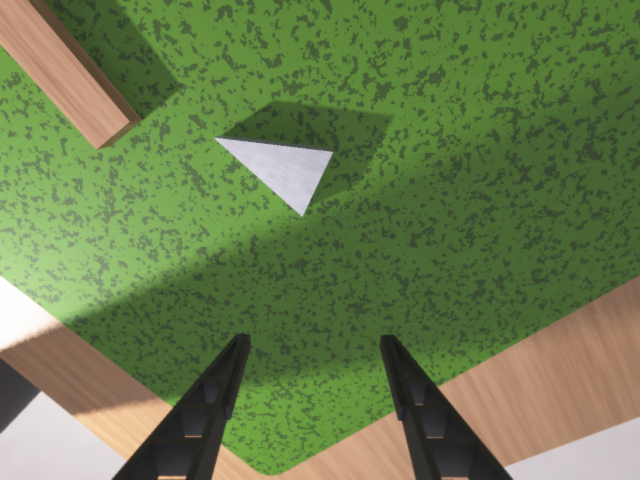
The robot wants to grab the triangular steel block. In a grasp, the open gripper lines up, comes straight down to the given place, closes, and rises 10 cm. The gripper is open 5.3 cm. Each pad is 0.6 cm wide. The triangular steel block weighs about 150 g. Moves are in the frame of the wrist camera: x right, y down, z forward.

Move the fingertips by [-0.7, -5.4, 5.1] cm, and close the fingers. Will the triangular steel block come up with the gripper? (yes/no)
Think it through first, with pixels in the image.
Open fingertips: [256, 216] and [350, 217]
Their height above the table: 2.5 cm
Way in: clear.
Between the pads: nothing. They close 0.9 cm short of it.
Answer: no
